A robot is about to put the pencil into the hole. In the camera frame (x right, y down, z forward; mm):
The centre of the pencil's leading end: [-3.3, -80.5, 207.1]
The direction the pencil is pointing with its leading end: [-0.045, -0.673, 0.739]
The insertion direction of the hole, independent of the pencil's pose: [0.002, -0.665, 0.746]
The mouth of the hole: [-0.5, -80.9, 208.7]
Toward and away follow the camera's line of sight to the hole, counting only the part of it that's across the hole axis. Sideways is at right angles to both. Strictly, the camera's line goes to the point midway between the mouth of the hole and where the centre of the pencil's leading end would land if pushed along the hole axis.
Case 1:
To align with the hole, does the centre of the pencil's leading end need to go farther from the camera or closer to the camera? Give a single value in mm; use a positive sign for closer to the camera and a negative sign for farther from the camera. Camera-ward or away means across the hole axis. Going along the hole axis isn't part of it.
-1
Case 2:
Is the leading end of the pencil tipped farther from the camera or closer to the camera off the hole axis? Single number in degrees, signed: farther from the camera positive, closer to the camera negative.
-0.5
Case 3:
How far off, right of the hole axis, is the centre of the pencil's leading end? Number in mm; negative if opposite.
-3
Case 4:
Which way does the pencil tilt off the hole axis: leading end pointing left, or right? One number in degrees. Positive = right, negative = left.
-2.7
